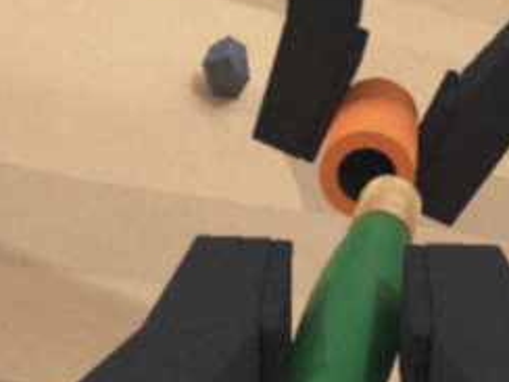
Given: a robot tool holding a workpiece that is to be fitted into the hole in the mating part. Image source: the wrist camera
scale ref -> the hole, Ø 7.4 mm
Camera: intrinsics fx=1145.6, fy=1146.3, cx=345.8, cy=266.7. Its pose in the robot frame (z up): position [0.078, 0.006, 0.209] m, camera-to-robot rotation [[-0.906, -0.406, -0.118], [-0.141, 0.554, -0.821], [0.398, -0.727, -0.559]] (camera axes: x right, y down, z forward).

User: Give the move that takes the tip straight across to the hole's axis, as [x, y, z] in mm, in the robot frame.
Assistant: [3.3, 0.1, -0.4]
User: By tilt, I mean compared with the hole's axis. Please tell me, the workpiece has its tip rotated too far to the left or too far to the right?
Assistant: Too far to the right.
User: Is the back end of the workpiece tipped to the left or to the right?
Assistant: left
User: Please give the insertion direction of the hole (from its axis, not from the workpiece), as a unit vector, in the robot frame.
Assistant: [0.00, -0.99, -0.16]
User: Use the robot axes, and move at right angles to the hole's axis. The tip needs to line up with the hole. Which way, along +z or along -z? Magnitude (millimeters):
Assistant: -z, 0.4 mm
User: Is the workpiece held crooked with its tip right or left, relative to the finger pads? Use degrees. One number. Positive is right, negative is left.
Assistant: +8
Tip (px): x=390, y=203
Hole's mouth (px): x=366, y=176
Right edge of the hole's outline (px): x=396, y=180
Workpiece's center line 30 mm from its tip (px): x=352, y=325
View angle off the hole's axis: 21°
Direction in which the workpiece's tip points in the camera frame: [0.15, -0.43, 0.89]
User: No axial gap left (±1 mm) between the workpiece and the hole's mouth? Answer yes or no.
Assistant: No
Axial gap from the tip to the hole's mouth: 6.0 mm
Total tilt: 4°
